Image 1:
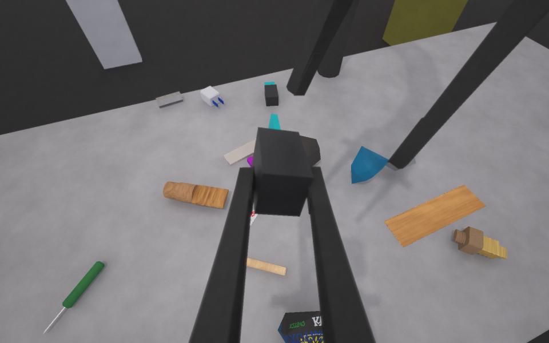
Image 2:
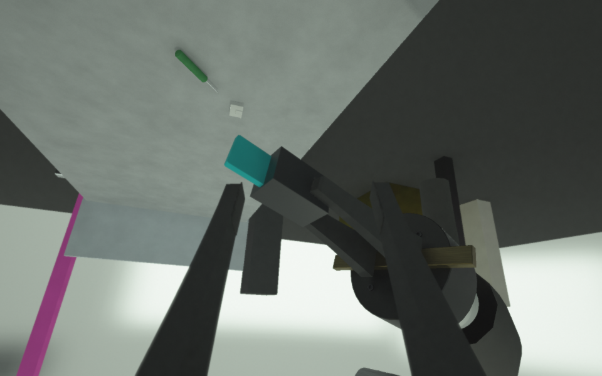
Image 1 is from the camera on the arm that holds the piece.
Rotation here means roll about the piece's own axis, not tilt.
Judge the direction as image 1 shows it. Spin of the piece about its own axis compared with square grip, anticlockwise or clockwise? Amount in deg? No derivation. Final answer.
Clockwise, 12°

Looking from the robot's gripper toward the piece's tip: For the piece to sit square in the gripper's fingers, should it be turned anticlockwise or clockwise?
Anticlockwise

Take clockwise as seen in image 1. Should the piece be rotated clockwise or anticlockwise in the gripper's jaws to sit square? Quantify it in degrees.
Anticlockwise, 12°
